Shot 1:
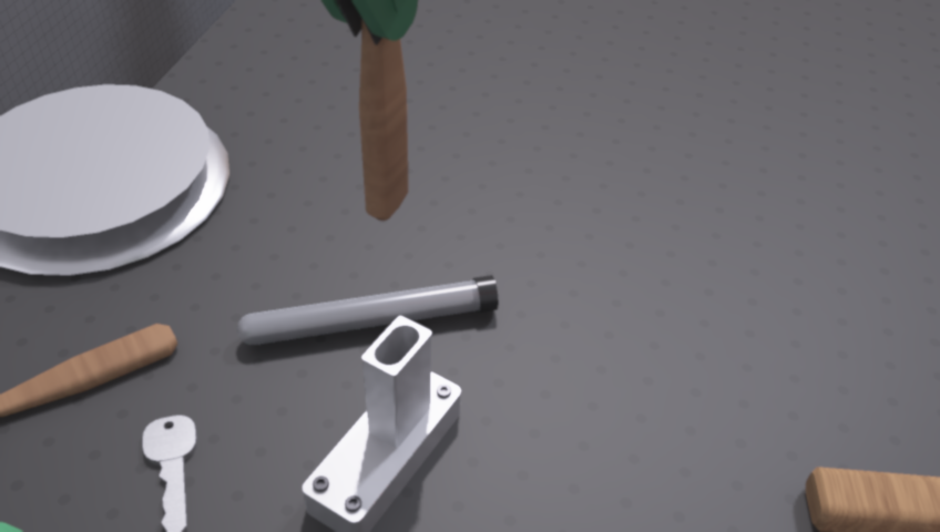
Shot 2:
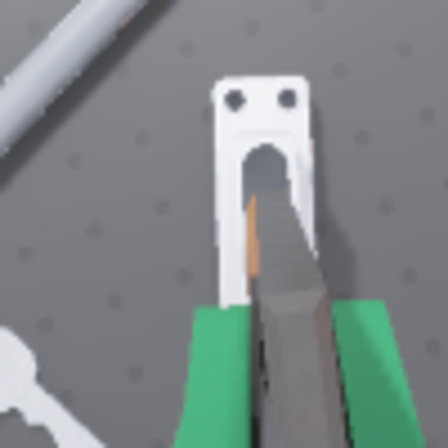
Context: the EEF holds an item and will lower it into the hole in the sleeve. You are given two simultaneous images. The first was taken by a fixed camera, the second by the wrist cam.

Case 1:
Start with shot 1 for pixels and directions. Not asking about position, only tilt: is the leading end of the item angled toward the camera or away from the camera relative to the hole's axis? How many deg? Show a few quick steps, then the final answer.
If it were straight, the item would be seen about 48° from end-on
It's seen about 48° from end-on
Its tail end leans 48 - 48 = 0°
Final answer: 0°
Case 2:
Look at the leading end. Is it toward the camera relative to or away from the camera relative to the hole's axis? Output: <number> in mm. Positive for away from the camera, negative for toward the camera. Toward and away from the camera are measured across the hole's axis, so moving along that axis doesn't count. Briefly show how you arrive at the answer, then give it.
Leading end at (387, 210), hole at (397, 344)
Gap along the axis ≈ 62.1 mm
Pushed straight in, it lands at (393, 349)
Its miss has a component of 4.2 px toward the camera
Scale that way ≈ 2.32 px/mm
Offset = 4.2 / 2.32 = 1.8 mm
Final answer: -1.8
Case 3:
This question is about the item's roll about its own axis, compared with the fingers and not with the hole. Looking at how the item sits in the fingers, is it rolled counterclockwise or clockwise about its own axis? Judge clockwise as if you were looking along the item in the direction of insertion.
Counterclockwise
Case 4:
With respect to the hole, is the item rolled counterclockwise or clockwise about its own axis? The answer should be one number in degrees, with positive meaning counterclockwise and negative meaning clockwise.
5
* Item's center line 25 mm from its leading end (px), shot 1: (384, 139)
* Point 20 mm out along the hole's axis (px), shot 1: (395, 304)
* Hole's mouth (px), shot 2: (266, 189)
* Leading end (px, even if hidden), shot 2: (273, 242)
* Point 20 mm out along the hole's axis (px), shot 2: (267, 198)
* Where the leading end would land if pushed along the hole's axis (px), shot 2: (267, 199)
